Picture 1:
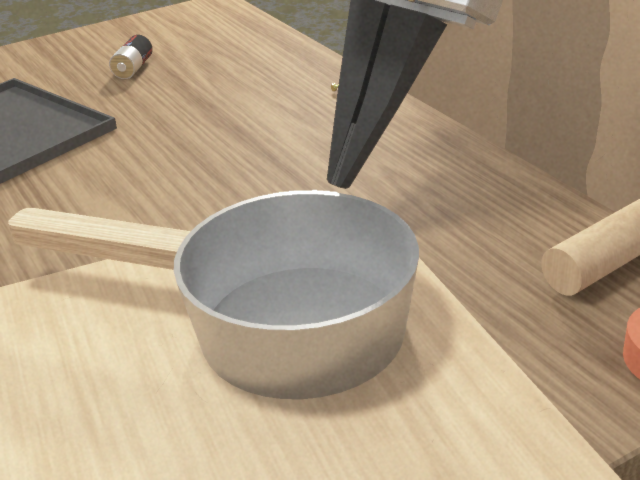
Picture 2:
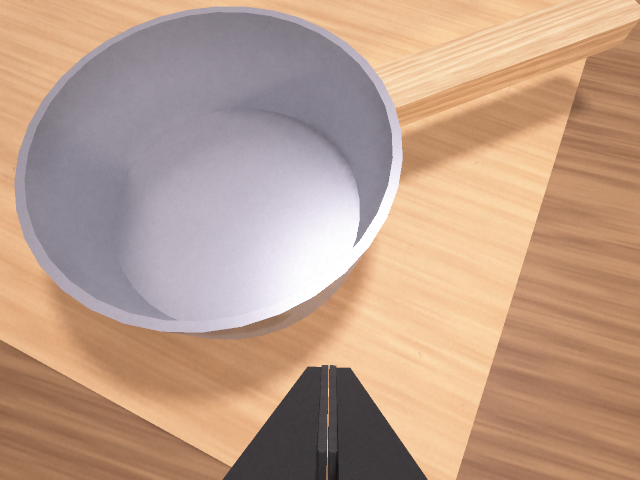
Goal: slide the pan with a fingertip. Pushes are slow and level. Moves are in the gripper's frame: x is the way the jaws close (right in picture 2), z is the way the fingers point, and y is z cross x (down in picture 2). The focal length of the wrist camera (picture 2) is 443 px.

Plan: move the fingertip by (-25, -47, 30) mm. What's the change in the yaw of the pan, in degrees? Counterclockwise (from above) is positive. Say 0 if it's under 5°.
0

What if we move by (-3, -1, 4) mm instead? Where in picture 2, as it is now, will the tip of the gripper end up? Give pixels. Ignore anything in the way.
(320, 369)

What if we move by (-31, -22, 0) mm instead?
(225, 306)

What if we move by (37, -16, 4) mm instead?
(449, 328)

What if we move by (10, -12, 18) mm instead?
(360, 323)

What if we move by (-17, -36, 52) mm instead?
(289, 236)

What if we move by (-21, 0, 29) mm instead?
(272, 341)

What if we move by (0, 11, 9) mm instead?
(328, 397)
